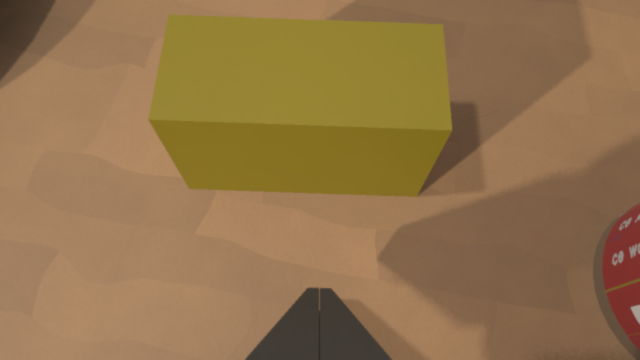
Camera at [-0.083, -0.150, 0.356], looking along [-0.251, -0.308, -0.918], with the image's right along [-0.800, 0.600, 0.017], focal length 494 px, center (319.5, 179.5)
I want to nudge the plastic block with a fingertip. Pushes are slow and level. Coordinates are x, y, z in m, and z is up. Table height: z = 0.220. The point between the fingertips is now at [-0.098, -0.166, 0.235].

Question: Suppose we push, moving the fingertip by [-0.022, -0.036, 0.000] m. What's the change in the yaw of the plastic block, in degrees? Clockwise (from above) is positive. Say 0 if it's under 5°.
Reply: 0

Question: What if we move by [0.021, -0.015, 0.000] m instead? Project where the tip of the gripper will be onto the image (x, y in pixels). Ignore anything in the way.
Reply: [213, 296]

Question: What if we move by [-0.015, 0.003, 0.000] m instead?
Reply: [374, 266]

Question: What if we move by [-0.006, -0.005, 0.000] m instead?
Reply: [326, 263]
